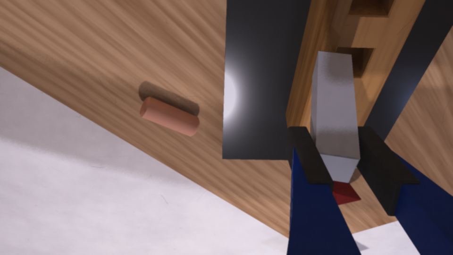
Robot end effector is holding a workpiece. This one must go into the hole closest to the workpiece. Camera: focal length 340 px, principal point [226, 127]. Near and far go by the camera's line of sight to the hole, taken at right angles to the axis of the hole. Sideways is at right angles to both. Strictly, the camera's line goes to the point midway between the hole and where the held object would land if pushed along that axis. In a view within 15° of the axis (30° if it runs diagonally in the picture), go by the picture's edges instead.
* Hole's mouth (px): [350, 63]
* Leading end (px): [331, 65]
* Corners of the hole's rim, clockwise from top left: [337, 47], [374, 48], [362, 77], [328, 76]
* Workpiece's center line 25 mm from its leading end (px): [331, 102]
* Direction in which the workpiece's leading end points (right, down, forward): [0.19, -0.72, 0.66]
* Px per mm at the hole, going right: 2.3
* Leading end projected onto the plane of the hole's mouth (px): [329, 61]
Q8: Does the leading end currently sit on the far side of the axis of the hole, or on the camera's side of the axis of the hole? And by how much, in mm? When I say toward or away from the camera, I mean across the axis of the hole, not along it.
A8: 5.4 mm to the camera's side
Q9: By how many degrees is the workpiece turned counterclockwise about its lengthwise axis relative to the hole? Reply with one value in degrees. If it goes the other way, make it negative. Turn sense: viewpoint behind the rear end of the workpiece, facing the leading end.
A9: 2
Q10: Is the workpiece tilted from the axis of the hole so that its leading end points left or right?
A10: Right
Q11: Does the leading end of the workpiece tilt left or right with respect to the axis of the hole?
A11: Right
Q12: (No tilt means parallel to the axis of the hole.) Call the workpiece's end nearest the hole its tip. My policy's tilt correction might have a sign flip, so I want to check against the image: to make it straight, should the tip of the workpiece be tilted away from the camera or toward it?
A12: The tip should be tilted toward the camera.
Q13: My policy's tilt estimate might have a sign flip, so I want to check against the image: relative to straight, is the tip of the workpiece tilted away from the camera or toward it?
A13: The tip is tilted away from the camera.
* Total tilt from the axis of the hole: 11 deg
